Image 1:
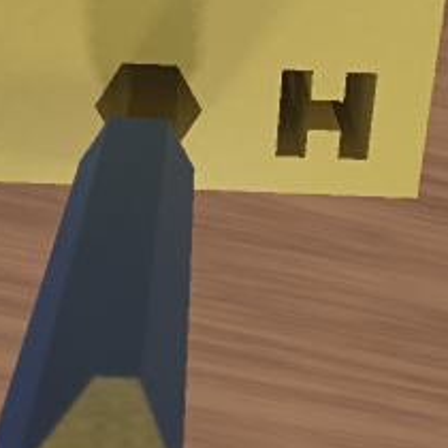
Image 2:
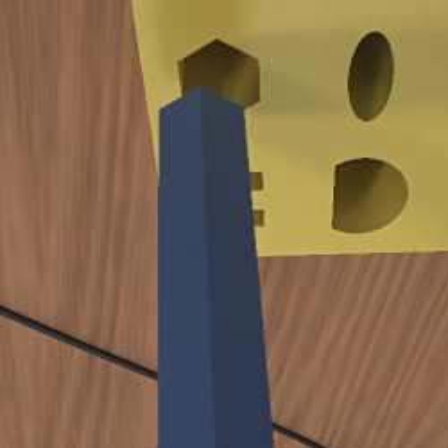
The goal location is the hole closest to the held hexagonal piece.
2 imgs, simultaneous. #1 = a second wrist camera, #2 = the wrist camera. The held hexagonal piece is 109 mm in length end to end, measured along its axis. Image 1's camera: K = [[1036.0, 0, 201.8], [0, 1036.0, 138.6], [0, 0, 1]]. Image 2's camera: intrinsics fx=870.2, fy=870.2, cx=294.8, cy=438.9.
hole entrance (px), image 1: (148, 108)
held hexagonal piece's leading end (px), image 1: (137, 165)
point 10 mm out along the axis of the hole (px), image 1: (146, 129)
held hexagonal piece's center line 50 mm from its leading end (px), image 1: (110, 315)
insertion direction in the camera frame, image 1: [0.00, -0.40, 0.92]
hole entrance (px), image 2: (219, 81)
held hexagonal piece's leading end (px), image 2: (202, 129)
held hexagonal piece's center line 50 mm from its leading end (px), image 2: (210, 306)
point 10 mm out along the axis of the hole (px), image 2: (219, 110)
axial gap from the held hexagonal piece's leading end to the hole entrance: 18 mm
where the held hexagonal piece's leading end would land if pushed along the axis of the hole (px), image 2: (203, 77)
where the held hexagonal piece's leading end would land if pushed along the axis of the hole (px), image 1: (142, 124)

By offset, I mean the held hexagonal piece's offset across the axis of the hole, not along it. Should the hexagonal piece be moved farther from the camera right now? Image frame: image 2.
Yes

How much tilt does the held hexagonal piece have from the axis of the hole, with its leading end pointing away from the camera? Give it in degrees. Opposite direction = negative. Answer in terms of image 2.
1

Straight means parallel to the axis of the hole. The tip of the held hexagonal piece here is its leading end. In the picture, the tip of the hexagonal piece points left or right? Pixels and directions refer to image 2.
left

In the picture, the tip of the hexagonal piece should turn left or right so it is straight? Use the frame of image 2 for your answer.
right

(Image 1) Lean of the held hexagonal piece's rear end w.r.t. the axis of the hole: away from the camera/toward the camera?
toward

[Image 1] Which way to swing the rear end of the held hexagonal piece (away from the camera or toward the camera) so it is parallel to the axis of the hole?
away
